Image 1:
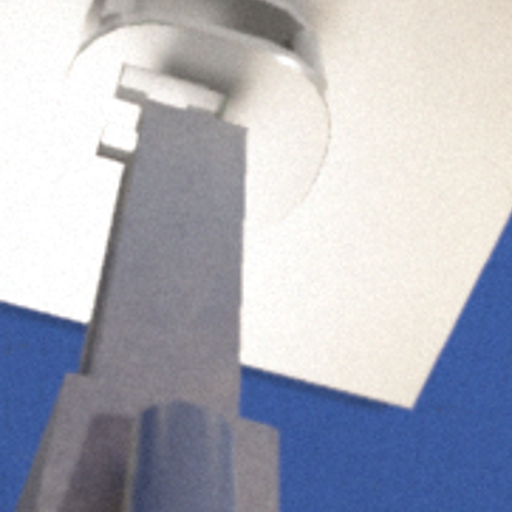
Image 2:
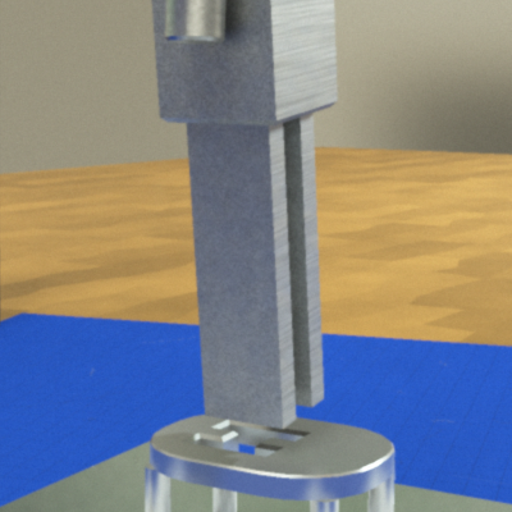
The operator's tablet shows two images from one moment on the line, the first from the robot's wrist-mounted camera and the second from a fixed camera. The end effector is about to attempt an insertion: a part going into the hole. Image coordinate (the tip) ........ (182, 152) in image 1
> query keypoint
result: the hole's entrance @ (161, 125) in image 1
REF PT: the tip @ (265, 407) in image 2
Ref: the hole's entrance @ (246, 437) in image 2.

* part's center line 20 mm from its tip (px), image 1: (171, 237)
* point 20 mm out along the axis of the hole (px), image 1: (152, 190)
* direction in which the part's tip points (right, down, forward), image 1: [0.06, -0.48, 0.88]
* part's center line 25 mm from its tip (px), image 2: (258, 282)
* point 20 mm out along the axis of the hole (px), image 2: (247, 336)
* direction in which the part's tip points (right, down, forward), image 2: [0.06, 0.97, 0.25]
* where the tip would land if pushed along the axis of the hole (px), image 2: (264, 440)
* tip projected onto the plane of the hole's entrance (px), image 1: (183, 132)
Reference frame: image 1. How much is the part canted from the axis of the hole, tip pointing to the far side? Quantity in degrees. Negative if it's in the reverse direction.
-7
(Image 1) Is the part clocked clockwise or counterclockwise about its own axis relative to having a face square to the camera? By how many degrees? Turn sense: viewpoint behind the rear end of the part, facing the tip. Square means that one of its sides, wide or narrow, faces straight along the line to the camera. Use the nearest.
12° clockwise
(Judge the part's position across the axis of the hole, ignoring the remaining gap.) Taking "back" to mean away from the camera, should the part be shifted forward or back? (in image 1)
forward
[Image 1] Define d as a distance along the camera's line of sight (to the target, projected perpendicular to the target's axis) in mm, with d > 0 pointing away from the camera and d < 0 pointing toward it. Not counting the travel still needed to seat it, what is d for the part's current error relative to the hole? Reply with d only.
0.9
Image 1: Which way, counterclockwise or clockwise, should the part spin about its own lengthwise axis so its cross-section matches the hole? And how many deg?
1° counterclockwise
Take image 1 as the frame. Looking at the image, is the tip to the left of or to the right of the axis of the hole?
right
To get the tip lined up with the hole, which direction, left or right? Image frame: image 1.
left
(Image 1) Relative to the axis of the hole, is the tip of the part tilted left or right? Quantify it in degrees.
1° right
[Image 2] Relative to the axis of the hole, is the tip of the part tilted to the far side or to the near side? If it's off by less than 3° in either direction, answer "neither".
far side
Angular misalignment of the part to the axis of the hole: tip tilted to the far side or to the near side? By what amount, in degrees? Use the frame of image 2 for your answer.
6° to the far side
